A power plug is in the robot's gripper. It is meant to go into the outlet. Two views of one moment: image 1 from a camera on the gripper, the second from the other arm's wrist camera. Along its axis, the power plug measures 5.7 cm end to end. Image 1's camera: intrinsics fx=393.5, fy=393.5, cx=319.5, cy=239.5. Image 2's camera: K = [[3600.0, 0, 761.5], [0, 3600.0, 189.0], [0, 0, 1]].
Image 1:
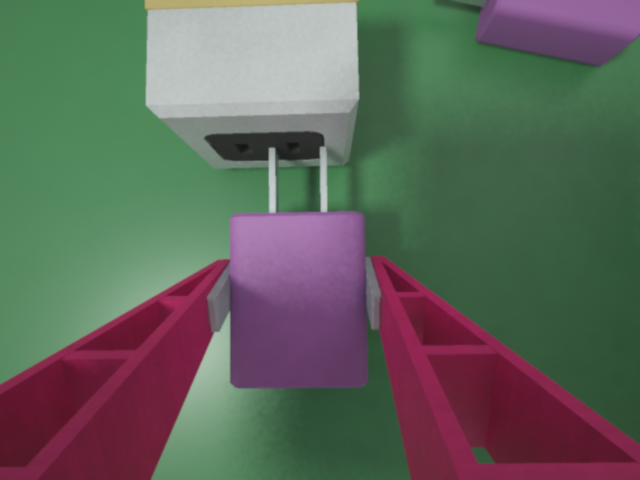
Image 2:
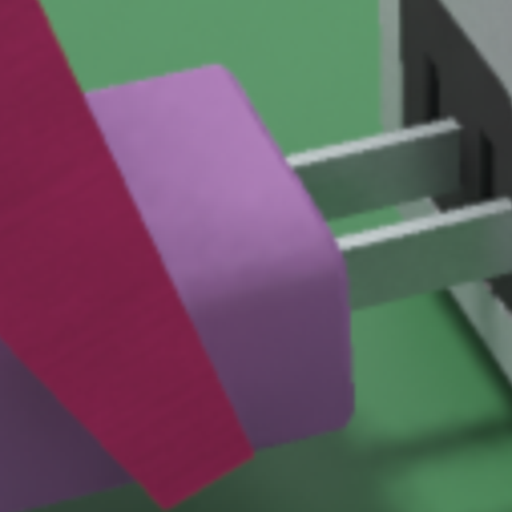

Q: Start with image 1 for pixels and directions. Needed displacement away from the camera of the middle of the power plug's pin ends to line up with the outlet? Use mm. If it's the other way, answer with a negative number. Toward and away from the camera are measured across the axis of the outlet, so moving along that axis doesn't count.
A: 0
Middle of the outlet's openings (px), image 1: (269, 148)
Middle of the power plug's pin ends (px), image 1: (298, 149)
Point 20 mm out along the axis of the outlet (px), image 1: (269, 226)
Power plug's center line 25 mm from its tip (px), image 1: (299, 247)
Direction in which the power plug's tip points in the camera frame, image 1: [-0.01, -1.00, 0.07]
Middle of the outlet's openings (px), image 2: (458, 137)
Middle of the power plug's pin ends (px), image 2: (488, 193)
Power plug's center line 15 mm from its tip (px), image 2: (316, 233)
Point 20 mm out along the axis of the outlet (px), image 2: (231, 186)
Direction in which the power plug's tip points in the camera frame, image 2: [0.91, -0.22, 0.36]
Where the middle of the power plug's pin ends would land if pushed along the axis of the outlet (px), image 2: (491, 192)
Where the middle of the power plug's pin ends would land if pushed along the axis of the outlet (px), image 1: (298, 148)
